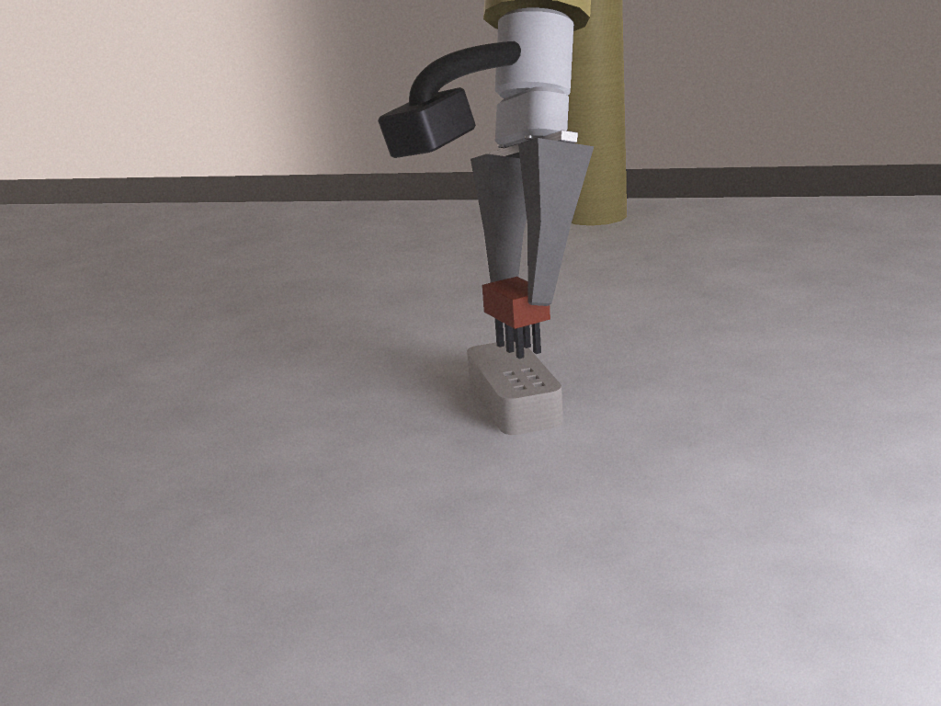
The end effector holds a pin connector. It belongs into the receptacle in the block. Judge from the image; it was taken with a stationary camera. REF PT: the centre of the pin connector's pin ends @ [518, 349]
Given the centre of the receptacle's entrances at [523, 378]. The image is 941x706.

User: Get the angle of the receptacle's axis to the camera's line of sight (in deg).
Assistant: 67 degrees
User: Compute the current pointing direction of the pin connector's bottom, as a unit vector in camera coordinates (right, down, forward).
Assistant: [0.07, 0.93, 0.37]
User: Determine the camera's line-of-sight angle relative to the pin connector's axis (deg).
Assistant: 68 degrees
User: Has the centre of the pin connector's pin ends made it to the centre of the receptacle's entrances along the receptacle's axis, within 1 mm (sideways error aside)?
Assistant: No
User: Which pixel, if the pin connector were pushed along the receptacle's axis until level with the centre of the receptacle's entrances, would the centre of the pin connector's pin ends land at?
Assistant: [520, 377]
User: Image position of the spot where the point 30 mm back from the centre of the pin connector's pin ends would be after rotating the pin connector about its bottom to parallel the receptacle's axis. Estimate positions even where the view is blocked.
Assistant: [515, 303]
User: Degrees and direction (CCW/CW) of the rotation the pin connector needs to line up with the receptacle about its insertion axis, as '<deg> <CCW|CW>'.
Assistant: 14 CW
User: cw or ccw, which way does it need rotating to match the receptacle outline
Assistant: cw
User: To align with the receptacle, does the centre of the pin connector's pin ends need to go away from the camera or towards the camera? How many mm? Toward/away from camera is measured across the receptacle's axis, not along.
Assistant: Towards, 2 mm
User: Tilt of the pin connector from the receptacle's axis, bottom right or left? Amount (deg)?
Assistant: 0 degrees
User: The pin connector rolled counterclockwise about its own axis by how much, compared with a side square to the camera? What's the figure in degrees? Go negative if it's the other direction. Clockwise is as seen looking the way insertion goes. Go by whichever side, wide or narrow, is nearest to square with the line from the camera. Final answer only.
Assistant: 29
